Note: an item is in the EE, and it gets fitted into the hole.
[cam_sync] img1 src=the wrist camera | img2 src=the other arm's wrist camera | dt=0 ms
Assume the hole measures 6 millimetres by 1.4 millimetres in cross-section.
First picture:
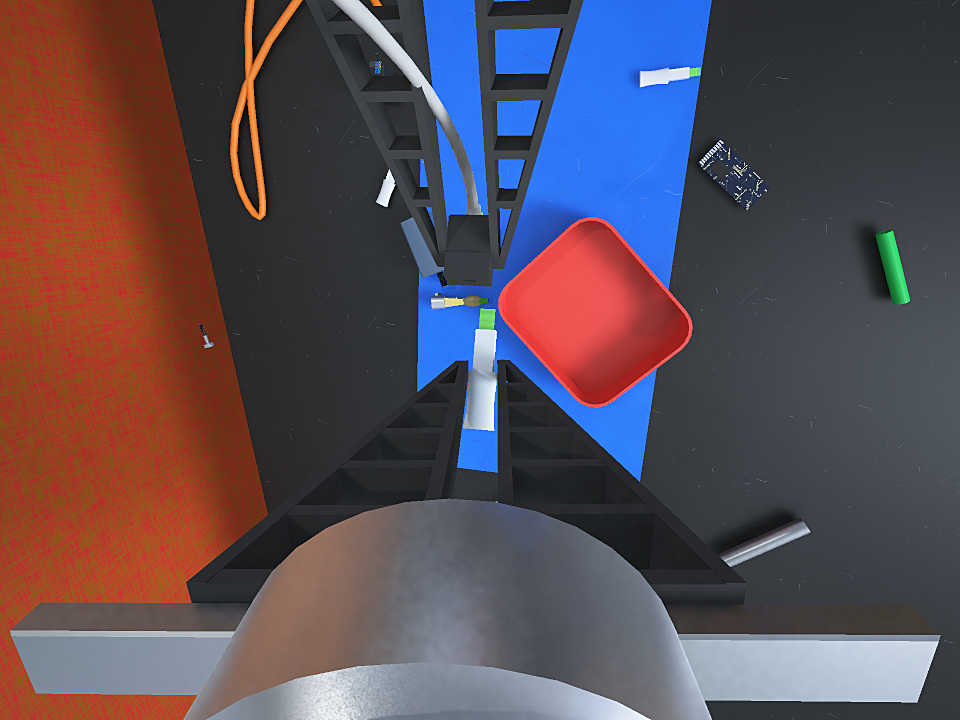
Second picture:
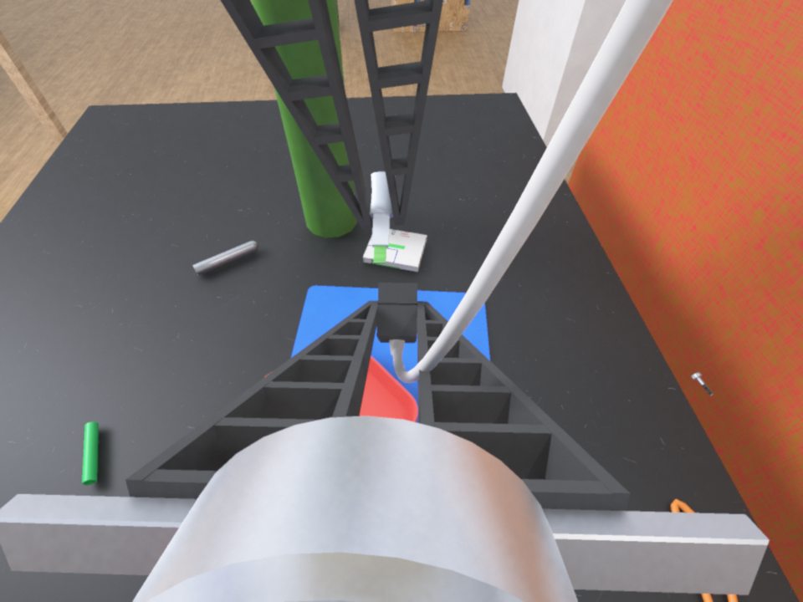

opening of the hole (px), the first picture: (468, 281)
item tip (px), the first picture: (488, 309)
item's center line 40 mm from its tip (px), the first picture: (479, 418)
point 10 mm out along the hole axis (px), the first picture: (465, 307)
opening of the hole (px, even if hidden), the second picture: (398, 287)
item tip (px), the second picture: (379, 262)
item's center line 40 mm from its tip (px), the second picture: (382, 183)
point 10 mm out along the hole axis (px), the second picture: (398, 265)
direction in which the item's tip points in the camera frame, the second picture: [-0.02, 0.96, -0.26]
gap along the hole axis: 10.7 mm
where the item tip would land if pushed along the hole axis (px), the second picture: (378, 285)
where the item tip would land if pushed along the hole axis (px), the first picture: (490, 281)

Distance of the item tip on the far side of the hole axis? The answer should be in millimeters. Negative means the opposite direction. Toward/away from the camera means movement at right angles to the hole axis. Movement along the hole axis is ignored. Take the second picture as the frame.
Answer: -0.7

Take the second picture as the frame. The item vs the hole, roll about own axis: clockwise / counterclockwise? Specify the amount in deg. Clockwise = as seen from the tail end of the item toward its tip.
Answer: Can't tell exactly from this view: somewhere between 8° clockwise and 29° counterclockwise. I'd look again from closer, or from another side.

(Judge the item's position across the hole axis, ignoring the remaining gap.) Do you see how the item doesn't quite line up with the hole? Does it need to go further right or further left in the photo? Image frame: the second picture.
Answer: It needs to go further right.
